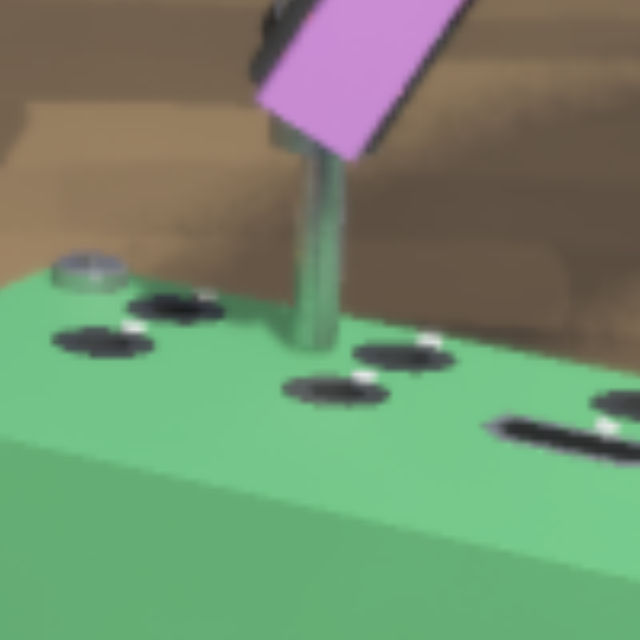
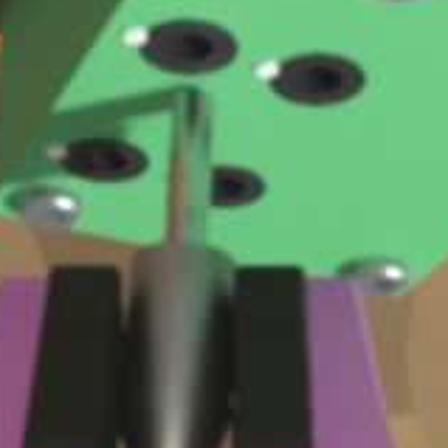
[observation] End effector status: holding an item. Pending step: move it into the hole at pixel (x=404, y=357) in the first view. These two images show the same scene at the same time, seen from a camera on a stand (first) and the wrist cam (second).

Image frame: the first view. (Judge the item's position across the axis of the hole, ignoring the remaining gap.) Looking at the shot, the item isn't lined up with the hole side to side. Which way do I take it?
Right
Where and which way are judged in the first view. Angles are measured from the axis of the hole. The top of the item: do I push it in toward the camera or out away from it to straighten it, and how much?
In toward the camera, 2 degrees
